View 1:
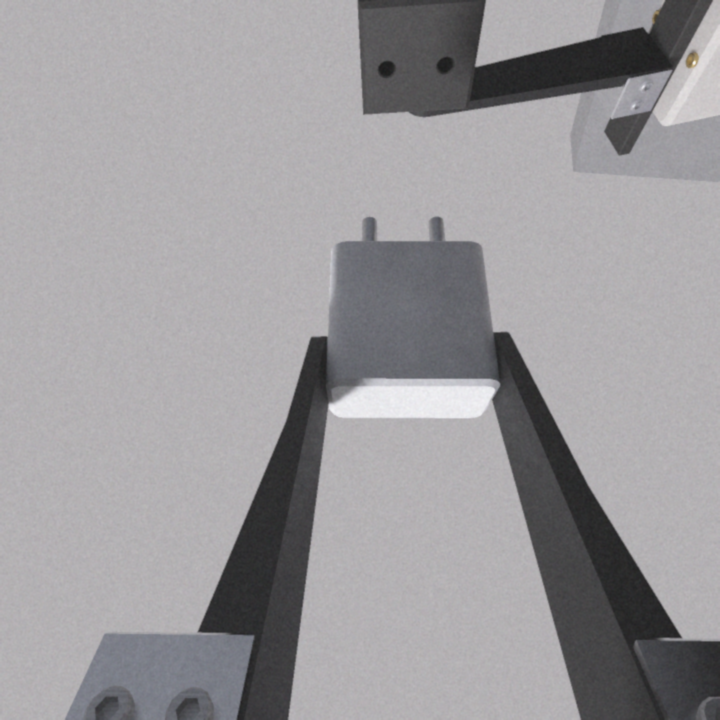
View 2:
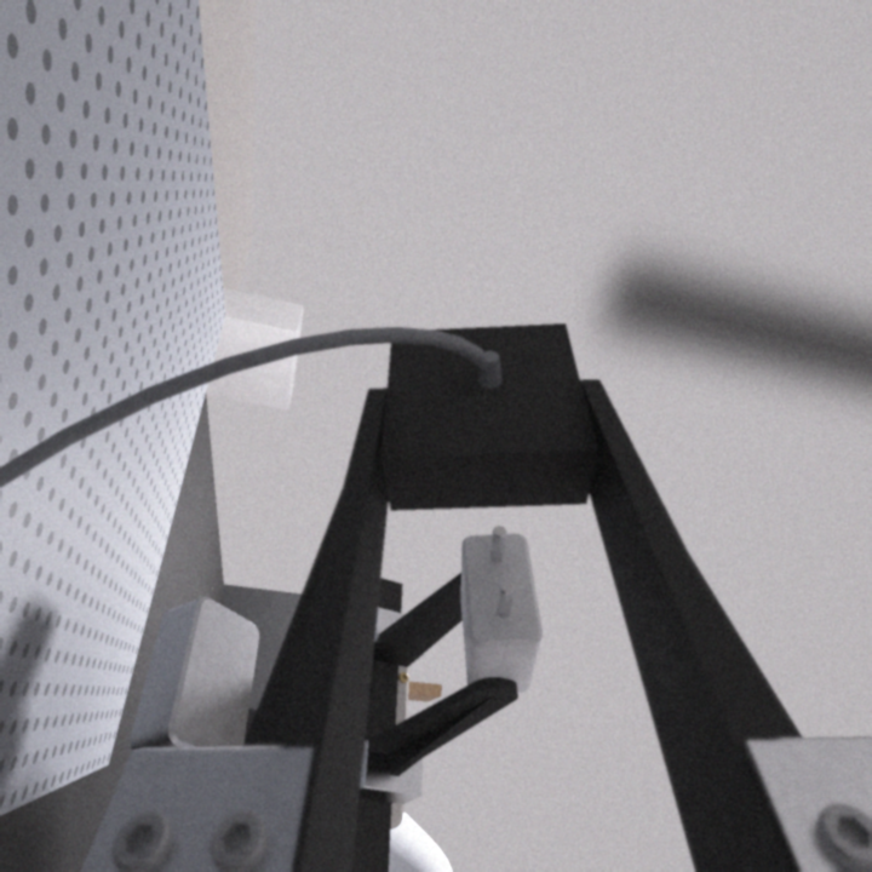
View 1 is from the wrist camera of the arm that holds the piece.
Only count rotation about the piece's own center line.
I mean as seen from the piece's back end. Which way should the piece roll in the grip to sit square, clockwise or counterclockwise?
counterclockwise

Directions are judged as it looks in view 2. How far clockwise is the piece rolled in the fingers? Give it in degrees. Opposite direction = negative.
-3

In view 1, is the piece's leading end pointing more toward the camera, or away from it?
away

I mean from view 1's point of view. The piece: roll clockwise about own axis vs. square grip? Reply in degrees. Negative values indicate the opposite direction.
+3
